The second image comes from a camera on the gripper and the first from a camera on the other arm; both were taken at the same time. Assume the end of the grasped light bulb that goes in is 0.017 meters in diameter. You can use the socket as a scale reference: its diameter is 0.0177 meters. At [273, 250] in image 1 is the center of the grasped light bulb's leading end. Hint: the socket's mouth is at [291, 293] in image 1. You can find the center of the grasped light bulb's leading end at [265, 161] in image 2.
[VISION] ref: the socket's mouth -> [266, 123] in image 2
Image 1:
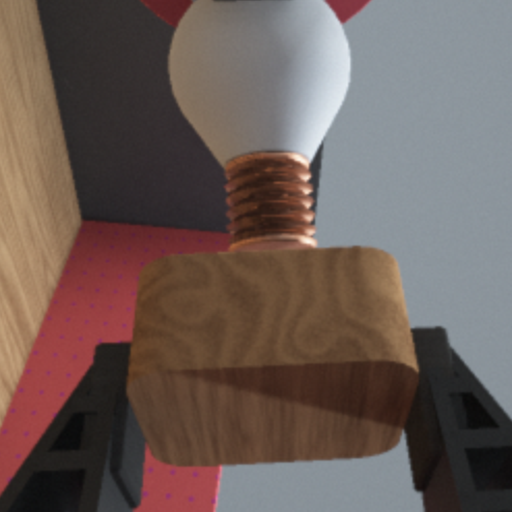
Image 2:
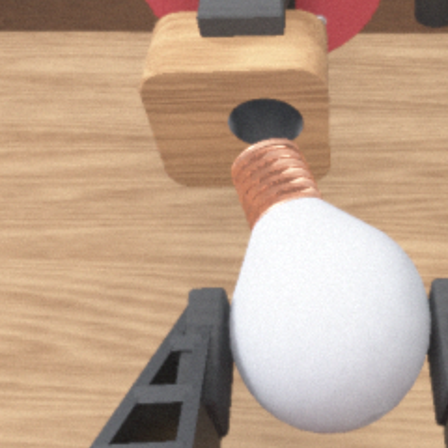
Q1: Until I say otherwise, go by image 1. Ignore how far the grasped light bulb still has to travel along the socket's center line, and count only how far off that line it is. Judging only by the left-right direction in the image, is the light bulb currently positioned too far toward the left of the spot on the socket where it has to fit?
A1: Yes
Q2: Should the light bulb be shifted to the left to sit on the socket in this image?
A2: No
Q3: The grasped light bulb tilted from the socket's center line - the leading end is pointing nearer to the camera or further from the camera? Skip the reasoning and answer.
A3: further
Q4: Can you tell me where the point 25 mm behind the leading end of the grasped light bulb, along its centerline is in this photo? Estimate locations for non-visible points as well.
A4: [264, 126]
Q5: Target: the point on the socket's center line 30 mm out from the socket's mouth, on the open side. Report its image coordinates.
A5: [282, 163]
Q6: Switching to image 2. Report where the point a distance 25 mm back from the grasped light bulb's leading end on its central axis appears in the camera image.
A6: [304, 255]
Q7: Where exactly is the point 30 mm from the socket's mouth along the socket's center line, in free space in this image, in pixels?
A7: [258, 238]
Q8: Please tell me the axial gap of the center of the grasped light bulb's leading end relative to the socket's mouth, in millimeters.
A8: 8.9
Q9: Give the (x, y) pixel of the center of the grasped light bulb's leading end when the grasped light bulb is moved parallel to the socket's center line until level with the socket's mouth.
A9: [267, 131]
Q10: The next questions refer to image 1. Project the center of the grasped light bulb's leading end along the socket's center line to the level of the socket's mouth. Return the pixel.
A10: [275, 294]
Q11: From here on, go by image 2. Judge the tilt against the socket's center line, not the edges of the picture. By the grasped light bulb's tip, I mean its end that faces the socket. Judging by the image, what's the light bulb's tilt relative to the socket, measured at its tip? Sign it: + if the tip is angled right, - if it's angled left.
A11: -20.8°
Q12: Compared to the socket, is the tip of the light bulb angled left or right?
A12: Left.
